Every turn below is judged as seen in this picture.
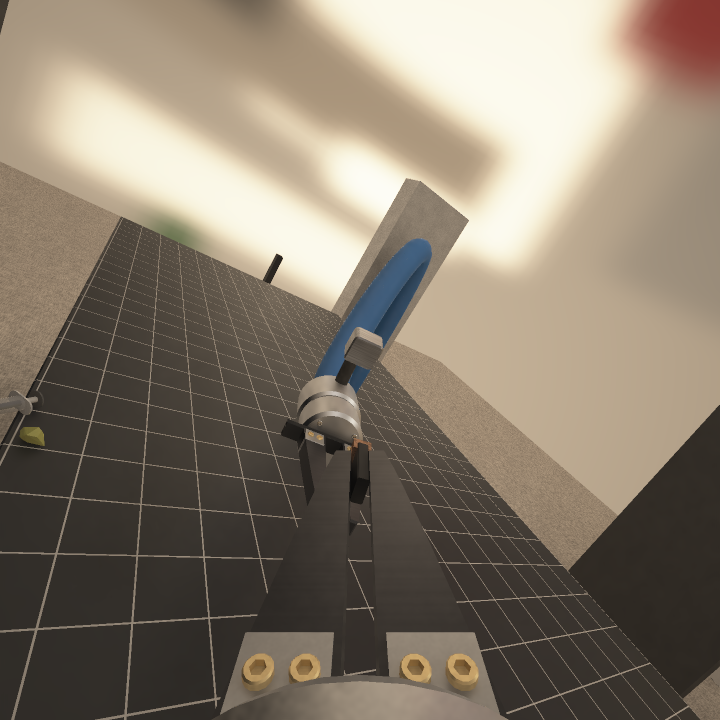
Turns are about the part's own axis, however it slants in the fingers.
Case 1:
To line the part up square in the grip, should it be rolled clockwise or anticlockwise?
anticlockwise
